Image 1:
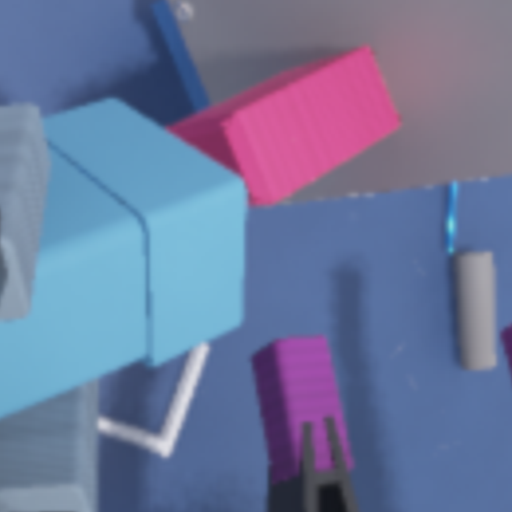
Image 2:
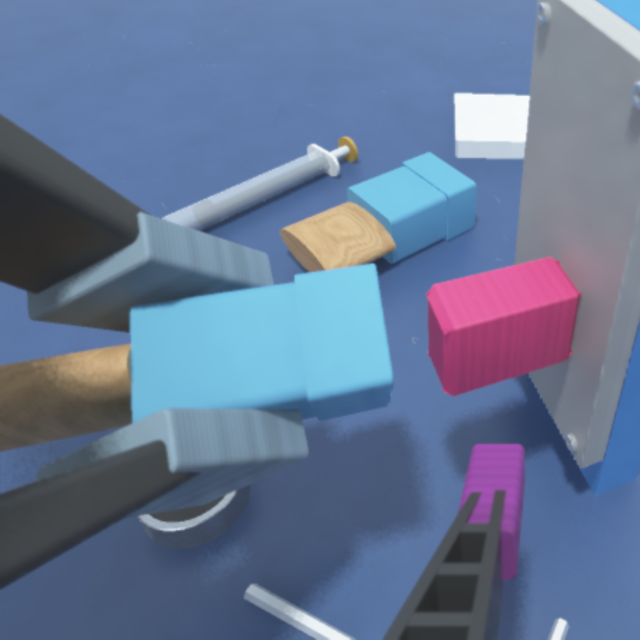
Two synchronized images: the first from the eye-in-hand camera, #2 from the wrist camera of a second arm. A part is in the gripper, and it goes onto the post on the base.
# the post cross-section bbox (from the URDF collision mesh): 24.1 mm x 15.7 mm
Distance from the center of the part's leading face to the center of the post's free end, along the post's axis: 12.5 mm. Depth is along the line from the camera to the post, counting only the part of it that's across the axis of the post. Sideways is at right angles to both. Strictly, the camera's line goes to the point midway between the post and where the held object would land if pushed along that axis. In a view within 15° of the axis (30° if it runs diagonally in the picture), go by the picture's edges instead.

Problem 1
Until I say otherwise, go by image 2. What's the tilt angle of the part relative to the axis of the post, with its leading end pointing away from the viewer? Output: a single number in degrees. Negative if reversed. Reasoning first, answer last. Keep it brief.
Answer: If it were straight, the part would be seen about 83° from end-on
It's seen about 87° from end-on
Its back end leans 87 - 83 = 4° away from the viewer, so its leading end points toward the viewer
Answer: -4

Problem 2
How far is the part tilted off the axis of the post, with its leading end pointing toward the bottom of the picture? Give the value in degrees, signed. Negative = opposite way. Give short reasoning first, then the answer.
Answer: Leading end at x=382, y=339
50 mm back along its center line: x=118, y=388
If it were straight, that would be at x=115, y=410
The difference has a component of 21.1 px toward the top of the picture
At about 5.26 px/mm, that's 21.1 / 5.26 = 4.0 mm
Its back end leans asin(4.0 / 50) = 5° that way, so its leading end points toward the bottom of the picture
Answer: 5

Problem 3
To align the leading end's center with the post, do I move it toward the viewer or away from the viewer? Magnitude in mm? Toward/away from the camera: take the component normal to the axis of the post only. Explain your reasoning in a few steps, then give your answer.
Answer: Image 2: leading end at x=382, y=339, post at x=435, y=343
Image 1: leading end at x=173, y=207, post at x=205, y=170
Let g be the gap along the axis, d the offset away from image 2's camera, and s the offset downward in image 2
s ≈ -4.1 mm
In image 2 it looks 10.9 mm out along the axis: 0.98 g + 0.2 d = 10.9
In image 1 it looks 2.9 mm across the axis (down is positive): -0.78 d + 0.63 s = 2.9
Solving: g = 12.6 mm, d = -7.0 mm
Answer: Away, 7.0 mm

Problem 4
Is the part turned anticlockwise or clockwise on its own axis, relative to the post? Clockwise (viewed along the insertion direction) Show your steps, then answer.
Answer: Across its leading end, its midline runs from x=374, y=285 to x=391, y=396
Matched to the post, that would run from x=374, y=300 to x=391, y=383
So it's rolled about 30° clockwise
Answer: Clockwise

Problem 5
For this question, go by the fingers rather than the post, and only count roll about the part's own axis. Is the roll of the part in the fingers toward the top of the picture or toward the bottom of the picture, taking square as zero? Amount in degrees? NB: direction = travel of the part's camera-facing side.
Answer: Down, 5°
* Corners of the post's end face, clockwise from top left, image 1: x=156, y=139, x=225, y=122, x=260, y=204, x=186, y=211
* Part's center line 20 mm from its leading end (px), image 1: x=56, y=251
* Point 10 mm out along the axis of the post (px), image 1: x=156, y=195
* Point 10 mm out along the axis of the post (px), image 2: x=393, y=355
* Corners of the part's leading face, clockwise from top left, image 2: x=375, y=260, x=394, y=383, x=388, y=407, x=373, y=305
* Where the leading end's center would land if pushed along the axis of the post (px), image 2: x=437, y=324
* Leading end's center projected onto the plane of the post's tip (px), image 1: x=235, y=174

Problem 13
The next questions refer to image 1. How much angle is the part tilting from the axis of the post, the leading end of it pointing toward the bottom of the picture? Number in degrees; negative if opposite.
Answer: 6

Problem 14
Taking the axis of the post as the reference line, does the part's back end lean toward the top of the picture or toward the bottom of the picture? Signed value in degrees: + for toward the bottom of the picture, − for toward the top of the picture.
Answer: -6

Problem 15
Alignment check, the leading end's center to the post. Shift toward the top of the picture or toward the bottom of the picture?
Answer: Up

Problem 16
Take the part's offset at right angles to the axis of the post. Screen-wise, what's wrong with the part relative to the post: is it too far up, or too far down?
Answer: It's too far down on the screen.
